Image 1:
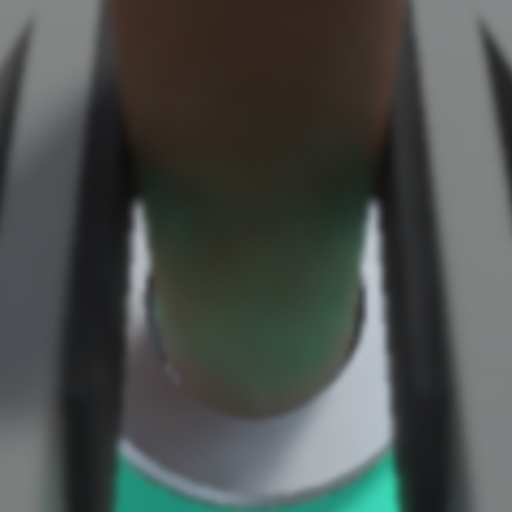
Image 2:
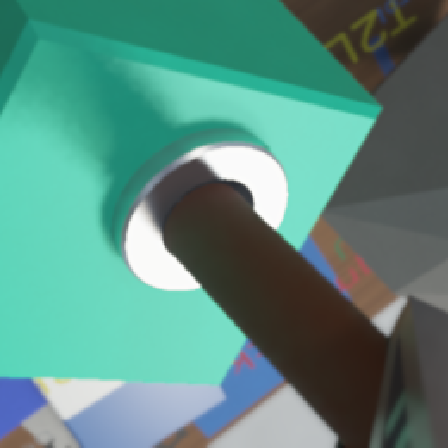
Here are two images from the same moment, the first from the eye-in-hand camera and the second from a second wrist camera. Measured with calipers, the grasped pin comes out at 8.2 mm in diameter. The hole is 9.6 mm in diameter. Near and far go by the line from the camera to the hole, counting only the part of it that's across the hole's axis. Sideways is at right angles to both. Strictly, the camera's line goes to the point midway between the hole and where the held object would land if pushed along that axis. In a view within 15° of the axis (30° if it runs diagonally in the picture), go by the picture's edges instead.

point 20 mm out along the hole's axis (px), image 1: [320, 212]
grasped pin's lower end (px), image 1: [255, 321]
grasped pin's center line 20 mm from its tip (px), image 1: [255, 220]
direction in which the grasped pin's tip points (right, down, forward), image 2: [-0.58, -0.40, 0.71]
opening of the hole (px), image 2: [209, 220]
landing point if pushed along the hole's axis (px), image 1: [254, 323]
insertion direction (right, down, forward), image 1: [-0.12, 0.35, 0.93]
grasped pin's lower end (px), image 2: [203, 222]
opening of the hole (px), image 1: [255, 299]
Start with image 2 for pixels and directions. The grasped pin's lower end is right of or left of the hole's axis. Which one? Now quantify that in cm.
0.1 cm left
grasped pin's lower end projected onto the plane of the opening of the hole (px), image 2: [200, 218]
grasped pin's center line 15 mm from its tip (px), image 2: [292, 314]
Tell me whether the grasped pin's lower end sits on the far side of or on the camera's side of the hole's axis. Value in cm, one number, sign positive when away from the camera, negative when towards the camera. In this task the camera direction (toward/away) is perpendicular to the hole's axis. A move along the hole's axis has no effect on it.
-0.1
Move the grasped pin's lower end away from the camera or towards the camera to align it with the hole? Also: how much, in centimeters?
0.1 cm away
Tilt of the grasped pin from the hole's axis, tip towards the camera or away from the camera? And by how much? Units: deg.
2.6° away
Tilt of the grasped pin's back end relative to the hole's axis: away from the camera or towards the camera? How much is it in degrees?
2.6° towards
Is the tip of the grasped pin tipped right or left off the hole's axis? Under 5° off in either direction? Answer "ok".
left
